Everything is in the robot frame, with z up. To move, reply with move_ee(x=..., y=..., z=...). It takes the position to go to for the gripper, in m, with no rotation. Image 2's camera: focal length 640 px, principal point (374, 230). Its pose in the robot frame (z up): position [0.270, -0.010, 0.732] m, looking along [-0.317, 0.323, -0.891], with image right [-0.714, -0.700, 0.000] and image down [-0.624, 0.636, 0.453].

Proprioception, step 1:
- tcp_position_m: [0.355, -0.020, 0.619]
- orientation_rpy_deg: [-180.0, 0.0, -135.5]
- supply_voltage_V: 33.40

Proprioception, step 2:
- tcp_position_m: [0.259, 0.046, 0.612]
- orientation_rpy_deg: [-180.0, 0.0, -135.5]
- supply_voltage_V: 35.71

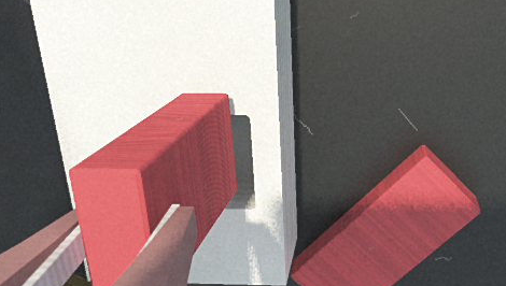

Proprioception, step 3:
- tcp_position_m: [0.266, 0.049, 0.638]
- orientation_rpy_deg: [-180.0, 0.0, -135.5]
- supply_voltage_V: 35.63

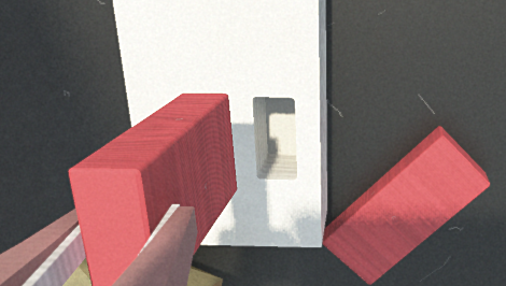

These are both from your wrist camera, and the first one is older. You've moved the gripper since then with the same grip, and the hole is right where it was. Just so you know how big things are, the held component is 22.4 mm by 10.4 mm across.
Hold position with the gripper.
move_ee(x=0.266, y=0.049, z=0.638)

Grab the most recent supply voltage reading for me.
35.63 V
